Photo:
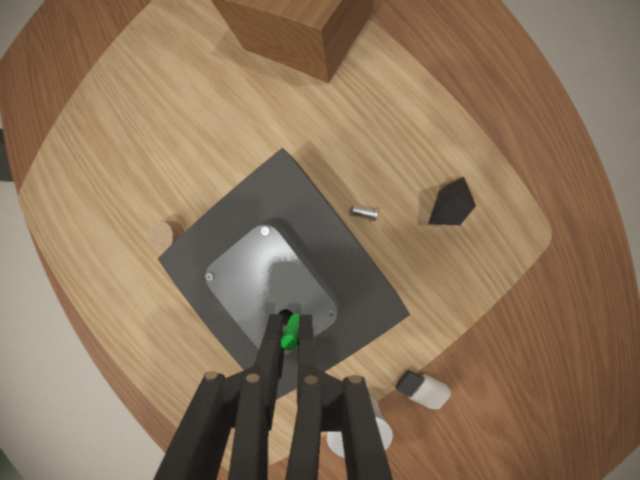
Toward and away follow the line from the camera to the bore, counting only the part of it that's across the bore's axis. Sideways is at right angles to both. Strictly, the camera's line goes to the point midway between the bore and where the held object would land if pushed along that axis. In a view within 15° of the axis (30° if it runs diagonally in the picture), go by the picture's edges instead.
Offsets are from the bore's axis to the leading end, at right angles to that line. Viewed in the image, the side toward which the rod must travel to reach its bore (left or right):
Left

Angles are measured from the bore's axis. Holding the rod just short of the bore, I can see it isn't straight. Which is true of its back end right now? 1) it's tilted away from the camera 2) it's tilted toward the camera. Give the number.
2

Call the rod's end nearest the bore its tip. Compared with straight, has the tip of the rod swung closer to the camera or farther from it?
farther

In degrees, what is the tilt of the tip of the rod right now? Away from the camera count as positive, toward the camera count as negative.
+5°
